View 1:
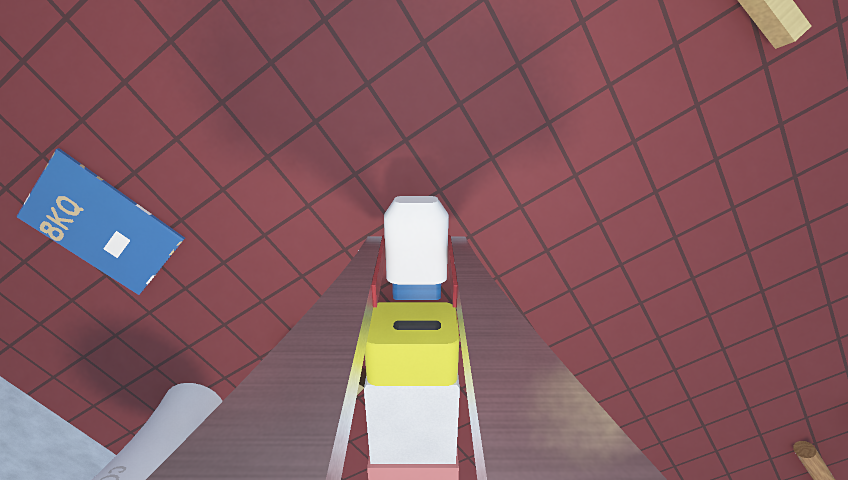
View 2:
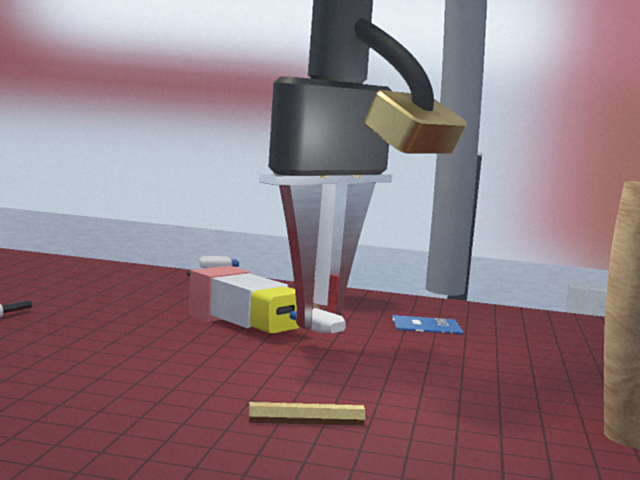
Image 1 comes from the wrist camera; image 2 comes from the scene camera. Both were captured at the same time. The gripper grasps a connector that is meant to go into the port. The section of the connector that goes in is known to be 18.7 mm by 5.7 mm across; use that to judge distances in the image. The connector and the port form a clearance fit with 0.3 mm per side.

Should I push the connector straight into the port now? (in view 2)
Yes. It's lined up and straight, so guide it straight in.
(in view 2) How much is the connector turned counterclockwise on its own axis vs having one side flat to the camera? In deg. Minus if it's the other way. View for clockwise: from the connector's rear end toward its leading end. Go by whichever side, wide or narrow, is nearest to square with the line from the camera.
20.0
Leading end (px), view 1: [416, 296]
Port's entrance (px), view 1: [417, 325]
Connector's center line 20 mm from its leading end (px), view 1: [416, 250]
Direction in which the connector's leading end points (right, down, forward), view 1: [0.00, 0.90, 0.43]
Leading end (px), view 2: [298, 314]
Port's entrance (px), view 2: [285, 309]
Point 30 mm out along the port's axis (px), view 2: [314, 319]
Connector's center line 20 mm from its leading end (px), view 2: [317, 320]
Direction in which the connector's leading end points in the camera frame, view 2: [-0.71, -0.17, 0.69]
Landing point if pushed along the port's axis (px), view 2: [285, 309]
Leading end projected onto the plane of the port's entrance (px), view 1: [417, 325]
